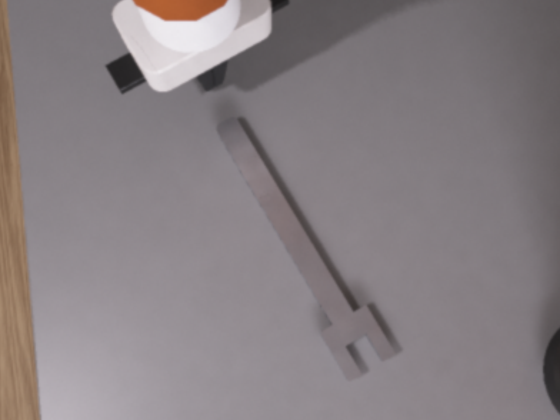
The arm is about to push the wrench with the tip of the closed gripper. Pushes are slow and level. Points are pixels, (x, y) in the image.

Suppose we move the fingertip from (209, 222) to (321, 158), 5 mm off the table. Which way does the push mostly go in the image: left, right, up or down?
right

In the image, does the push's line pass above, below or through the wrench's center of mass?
Above it

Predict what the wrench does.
It slides, and turns clockwise by about 30° (seen from above).
